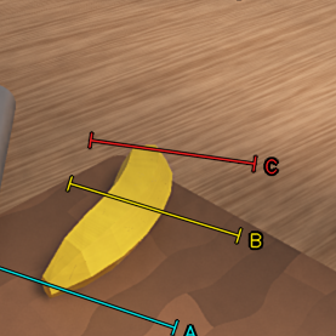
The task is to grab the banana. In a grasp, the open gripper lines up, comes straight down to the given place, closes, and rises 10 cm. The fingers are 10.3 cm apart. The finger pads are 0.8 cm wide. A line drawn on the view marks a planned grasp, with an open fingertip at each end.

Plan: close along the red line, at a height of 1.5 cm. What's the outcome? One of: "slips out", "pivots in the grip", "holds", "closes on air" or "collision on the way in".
slips out
